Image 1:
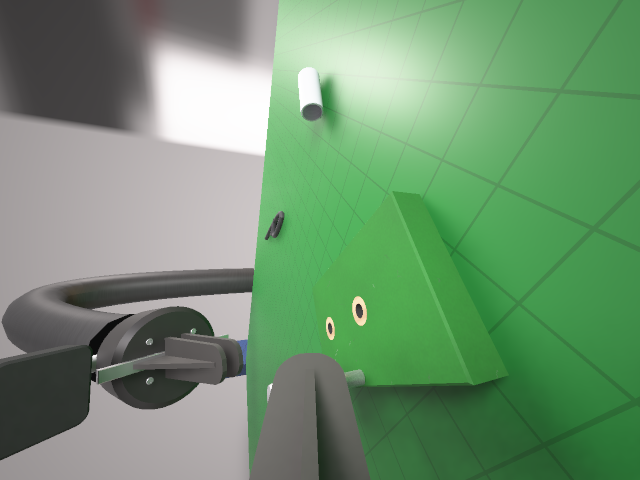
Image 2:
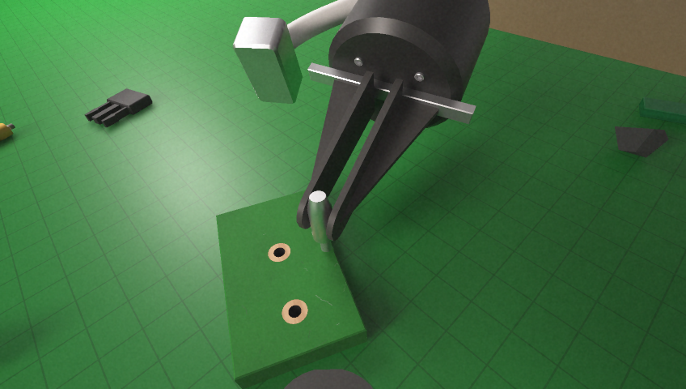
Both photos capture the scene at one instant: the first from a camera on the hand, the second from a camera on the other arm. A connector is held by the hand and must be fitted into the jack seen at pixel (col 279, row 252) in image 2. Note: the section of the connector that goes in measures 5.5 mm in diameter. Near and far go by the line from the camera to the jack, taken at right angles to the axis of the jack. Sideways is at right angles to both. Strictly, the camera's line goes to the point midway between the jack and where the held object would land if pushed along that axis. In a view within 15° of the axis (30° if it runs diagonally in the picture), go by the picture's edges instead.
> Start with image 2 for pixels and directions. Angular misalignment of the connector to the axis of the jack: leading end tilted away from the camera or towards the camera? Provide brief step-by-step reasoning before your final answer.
Leading end at (326, 249)
30 mm back along its center line: (319, 207)
If it were straight, that would be at (320, 210)
The difference has a component of 3.3 px away from the camera
At about 1.62 px/mm, that's 3.3 / 1.62 = 2.0 mm
Its back end leans asin(2.0 / 30) = 4° that way, so its leading end points towards the camera
=> Towards
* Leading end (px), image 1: (362, 377)
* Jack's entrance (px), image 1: (359, 310)
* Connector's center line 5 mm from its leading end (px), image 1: (351, 379)
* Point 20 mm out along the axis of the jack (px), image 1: (313, 315)
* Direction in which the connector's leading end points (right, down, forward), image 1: [0.91, 0.05, 0.41]
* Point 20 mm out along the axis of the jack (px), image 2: (271, 228)
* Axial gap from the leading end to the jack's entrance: 1.0 mm
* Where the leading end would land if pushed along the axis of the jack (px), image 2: (326, 250)
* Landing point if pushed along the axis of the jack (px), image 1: (365, 376)

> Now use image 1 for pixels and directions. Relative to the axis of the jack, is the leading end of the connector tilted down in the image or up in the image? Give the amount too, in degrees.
0 degrees

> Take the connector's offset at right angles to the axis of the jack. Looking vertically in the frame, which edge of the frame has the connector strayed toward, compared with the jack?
The bottom edge
